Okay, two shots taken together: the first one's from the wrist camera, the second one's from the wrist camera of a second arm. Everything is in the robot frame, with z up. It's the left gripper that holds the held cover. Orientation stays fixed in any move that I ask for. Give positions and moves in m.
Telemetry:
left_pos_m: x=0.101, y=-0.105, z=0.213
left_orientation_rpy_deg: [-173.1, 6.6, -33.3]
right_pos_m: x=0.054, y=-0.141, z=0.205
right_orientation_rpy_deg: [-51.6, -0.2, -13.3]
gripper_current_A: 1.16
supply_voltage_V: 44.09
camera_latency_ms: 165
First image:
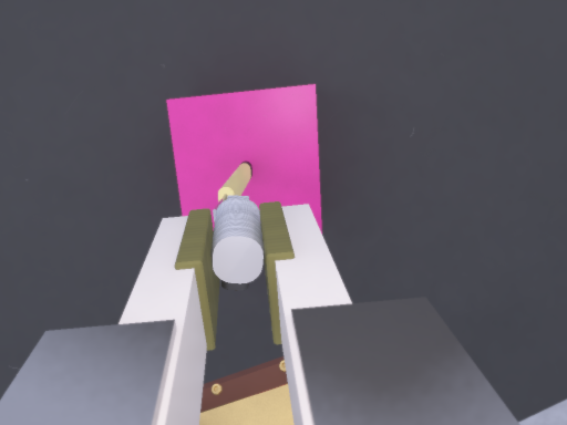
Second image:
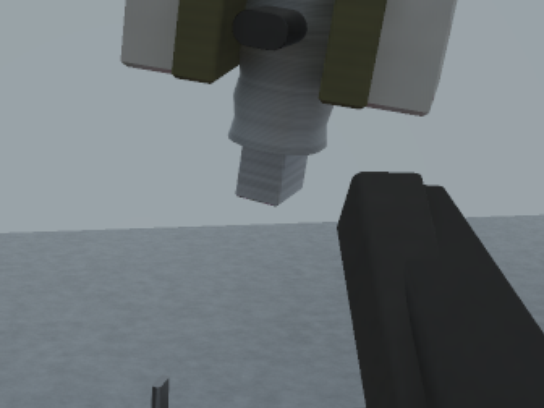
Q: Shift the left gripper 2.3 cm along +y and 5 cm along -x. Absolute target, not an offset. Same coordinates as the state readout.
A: x=0.051, y=-0.082, z=0.213

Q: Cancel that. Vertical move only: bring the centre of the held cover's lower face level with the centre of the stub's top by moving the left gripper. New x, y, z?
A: x=0.101, y=-0.105, z=0.184
